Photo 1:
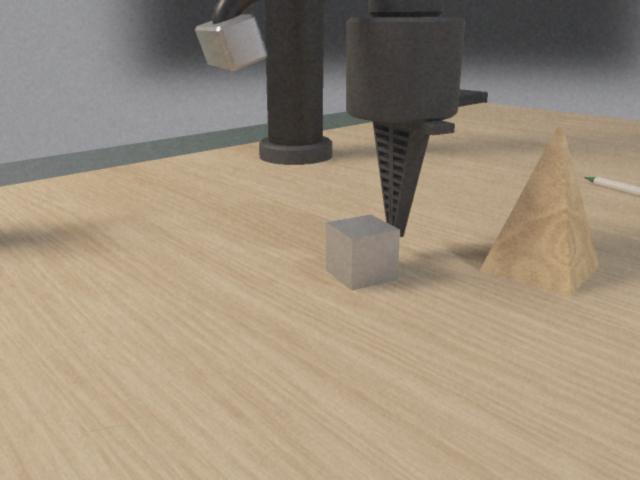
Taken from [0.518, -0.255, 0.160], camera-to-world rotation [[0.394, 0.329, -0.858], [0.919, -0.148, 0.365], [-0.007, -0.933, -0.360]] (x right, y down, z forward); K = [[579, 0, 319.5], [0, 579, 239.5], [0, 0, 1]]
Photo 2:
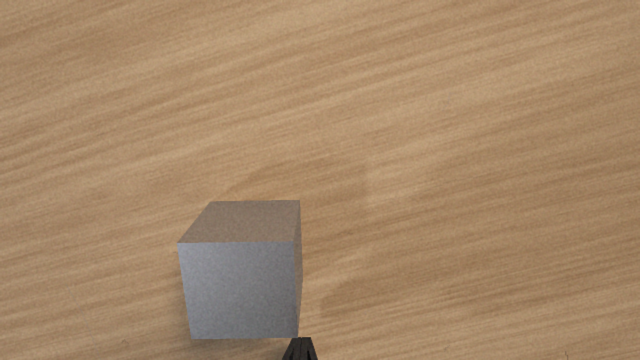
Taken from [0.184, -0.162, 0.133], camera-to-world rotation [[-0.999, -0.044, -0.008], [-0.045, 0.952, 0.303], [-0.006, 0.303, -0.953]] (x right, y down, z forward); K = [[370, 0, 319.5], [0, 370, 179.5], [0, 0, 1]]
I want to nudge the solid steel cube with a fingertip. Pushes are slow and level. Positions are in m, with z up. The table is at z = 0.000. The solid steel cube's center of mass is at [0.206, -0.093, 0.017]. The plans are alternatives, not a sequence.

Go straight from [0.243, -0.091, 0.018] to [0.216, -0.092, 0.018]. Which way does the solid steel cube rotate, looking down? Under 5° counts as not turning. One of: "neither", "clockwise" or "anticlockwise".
neither

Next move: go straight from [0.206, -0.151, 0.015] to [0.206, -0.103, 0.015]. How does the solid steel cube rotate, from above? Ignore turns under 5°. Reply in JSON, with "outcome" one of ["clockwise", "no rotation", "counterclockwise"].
{"outcome": "no rotation"}

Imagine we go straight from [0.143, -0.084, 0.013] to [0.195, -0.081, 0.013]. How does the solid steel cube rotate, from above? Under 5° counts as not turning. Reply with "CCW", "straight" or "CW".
CW

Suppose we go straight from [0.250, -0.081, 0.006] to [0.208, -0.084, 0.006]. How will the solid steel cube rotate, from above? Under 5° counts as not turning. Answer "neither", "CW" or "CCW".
CCW

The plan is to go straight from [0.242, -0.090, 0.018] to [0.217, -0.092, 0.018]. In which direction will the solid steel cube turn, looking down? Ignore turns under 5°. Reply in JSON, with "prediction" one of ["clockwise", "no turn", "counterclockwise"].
{"prediction": "no turn"}
